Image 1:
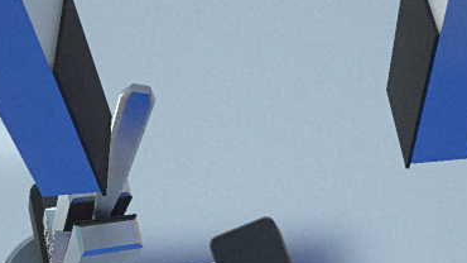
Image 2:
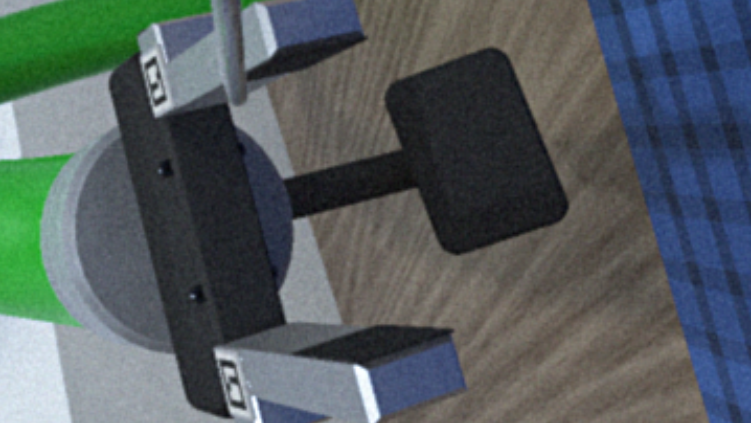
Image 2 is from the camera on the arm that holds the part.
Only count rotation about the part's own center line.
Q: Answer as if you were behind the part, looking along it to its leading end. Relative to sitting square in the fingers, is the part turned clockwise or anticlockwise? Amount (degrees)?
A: anticlockwise, 15 deg

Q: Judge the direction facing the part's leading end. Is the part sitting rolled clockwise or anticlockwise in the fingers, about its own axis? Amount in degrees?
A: clockwise, 15 deg

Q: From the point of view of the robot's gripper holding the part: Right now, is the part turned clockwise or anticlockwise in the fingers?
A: anticlockwise
